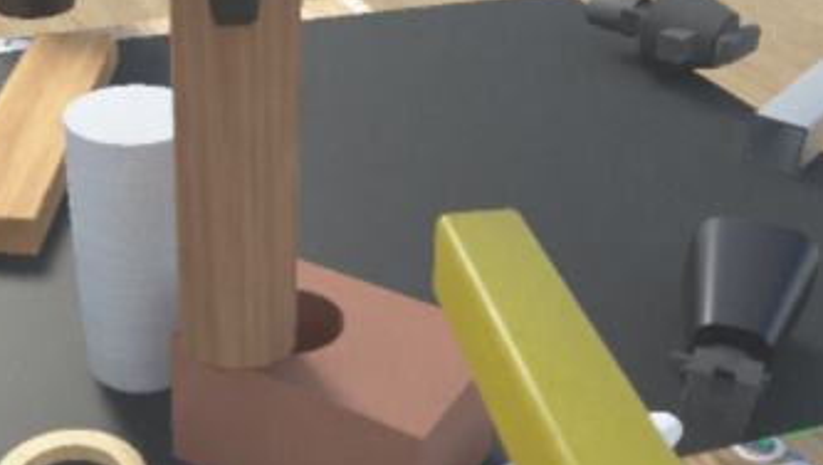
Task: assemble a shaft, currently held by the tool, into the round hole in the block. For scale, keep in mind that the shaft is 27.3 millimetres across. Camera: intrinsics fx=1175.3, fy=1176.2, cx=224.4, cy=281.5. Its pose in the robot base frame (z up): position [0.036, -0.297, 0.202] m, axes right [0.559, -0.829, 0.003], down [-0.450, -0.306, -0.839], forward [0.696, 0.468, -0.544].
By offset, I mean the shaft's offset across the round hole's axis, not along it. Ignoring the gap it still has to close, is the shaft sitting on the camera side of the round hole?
Yes
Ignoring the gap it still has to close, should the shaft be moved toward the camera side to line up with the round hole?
No
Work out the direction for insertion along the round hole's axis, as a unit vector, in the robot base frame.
[0.00, 0.00, -1.00]
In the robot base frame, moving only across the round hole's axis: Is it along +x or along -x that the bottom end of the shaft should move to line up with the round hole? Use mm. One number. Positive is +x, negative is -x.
18
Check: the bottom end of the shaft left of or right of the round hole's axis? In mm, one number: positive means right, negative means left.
-12
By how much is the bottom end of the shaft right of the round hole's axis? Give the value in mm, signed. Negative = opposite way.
-12
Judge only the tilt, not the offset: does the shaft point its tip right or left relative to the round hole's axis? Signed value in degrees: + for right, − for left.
1
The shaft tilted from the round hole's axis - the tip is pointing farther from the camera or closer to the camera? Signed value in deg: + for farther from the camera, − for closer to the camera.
-7
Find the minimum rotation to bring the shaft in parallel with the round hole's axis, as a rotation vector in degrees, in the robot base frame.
[4, -5, 0]
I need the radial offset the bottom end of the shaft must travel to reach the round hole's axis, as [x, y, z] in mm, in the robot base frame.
[17.9, -2.9, 0.0]
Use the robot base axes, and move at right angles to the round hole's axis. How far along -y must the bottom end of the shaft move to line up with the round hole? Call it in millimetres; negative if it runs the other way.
3
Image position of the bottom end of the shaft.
(237, 346)
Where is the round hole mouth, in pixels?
(287, 319)
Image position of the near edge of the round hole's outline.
(287, 353)
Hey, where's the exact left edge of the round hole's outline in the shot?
(230, 318)
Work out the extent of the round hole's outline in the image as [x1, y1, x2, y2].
[230, 288, 344, 353]
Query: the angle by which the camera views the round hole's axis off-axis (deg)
55°
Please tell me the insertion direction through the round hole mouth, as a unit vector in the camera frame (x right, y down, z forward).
[0.00, 0.84, 0.54]
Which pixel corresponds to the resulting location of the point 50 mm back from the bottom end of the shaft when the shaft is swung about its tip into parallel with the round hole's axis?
(239, 155)
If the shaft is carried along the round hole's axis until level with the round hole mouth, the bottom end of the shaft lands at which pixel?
(237, 351)
